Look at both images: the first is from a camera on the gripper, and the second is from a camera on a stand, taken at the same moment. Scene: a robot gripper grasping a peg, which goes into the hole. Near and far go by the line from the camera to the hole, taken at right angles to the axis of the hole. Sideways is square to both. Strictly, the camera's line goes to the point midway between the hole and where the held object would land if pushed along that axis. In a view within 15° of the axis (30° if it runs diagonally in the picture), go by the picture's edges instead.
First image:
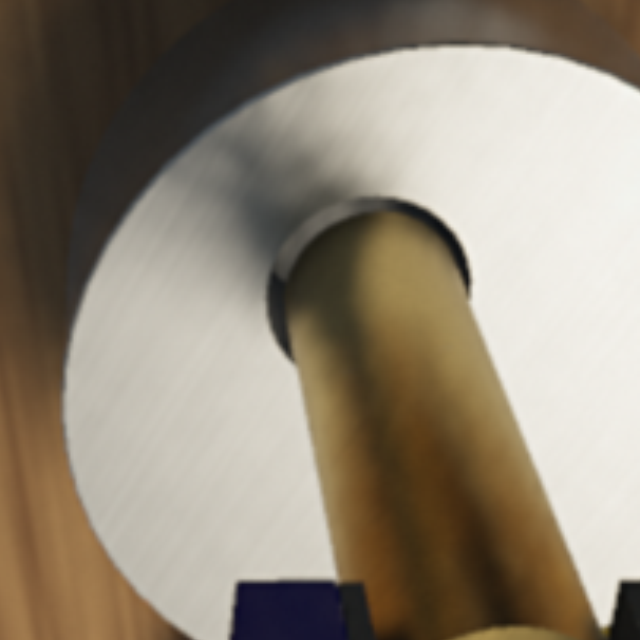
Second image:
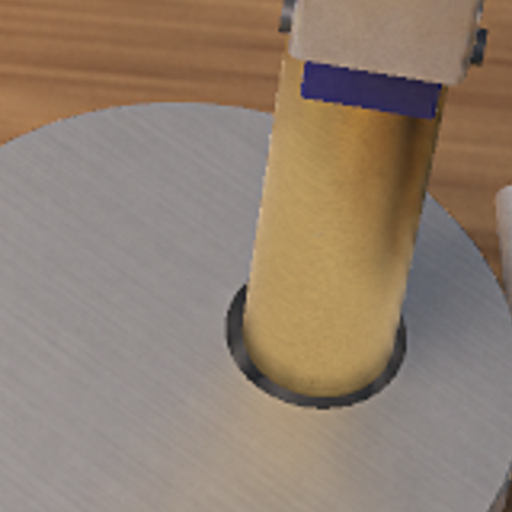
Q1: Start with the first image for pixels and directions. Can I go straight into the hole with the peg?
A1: Yes. It's lined up and straight, so push it straight in.
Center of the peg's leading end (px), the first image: (370, 295)
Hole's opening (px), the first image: (368, 296)
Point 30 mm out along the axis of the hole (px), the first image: (400, 405)
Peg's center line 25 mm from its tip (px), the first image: (396, 383)
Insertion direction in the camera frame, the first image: [-0.01, -0.61, 0.79]
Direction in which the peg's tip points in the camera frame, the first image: [-0.01, -0.61, 0.79]
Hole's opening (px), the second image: (316, 333)
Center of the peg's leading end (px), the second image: (318, 334)
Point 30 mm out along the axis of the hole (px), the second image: (338, 209)
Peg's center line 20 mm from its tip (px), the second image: (332, 252)
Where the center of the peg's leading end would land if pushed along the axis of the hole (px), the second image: (318, 334)
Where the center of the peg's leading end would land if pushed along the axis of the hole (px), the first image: (370, 294)
